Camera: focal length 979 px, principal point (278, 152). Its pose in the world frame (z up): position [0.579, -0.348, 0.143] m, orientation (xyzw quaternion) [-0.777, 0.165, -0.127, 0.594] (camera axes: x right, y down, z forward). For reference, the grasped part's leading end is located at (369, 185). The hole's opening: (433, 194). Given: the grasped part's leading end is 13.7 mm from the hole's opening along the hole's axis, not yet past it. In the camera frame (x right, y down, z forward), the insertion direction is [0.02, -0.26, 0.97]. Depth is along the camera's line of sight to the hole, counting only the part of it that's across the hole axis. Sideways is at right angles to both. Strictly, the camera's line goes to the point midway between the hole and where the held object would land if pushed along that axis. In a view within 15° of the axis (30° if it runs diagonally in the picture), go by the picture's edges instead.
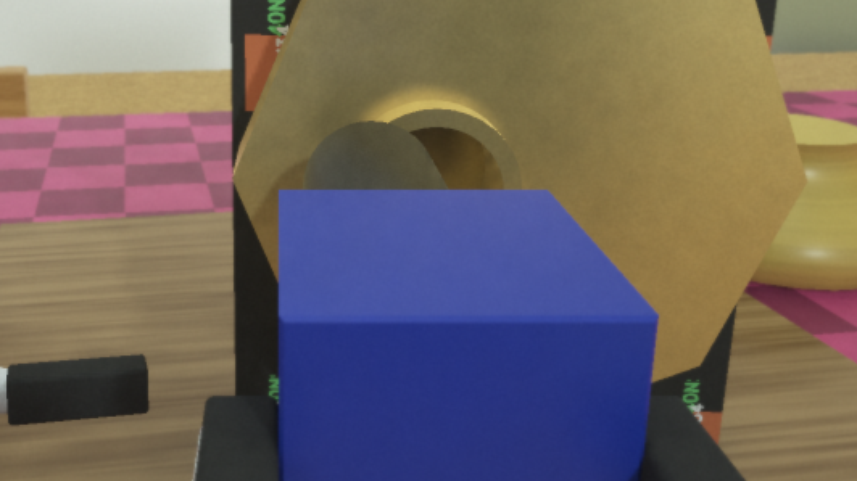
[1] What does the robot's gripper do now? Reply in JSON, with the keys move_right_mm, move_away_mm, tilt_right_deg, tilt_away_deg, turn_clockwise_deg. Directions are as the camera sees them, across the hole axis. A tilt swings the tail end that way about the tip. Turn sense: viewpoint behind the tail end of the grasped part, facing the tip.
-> {"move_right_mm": 11.5, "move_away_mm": 10.7, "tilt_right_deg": -1, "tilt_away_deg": 0, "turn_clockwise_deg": 0}

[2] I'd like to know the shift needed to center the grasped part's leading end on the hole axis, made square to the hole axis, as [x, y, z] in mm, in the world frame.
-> [13.1, -6.1, -6.1]

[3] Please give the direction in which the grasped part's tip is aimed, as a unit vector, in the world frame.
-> [0.41, 0.91, 0.00]

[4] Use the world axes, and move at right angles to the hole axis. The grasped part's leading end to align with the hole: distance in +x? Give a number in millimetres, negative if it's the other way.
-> 13.1

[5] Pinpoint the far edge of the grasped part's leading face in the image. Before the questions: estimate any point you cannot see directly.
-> (390, 244)

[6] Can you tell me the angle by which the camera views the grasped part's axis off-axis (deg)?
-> 18°

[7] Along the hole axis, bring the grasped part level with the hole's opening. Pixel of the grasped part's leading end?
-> (364, 166)

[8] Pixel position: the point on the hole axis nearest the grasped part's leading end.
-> (443, 215)

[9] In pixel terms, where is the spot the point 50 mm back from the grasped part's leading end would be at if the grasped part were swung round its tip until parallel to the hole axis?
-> (394, 287)
